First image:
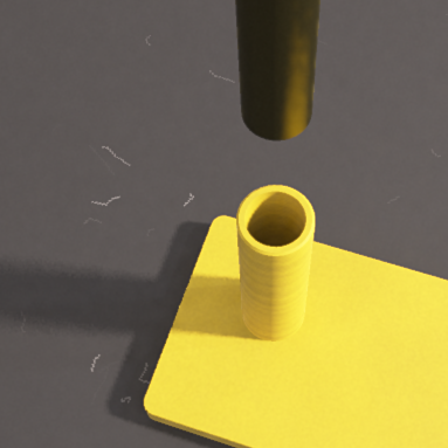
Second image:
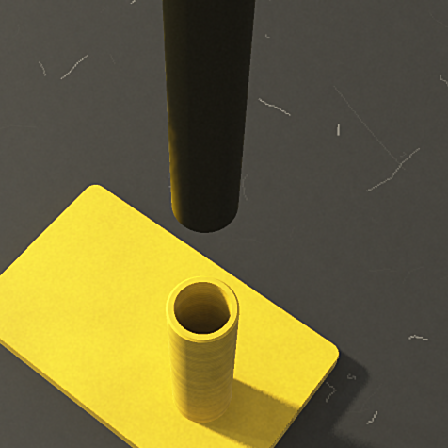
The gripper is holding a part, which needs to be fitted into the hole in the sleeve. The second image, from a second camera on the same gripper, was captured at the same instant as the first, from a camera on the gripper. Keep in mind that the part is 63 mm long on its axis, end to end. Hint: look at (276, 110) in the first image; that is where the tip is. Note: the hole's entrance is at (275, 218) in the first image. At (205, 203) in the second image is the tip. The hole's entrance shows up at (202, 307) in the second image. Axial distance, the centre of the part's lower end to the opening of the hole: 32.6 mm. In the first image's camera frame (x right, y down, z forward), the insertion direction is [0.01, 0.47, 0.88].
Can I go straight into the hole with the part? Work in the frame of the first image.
Yes. It's lined up and straight, so push it straight in.
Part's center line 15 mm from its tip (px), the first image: (277, 39)
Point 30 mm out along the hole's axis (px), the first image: (277, 119)
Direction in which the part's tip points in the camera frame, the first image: [0.02, 0.47, 0.88]
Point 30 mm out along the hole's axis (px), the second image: (203, 215)
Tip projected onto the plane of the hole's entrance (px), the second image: (203, 306)
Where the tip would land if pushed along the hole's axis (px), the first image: (274, 220)
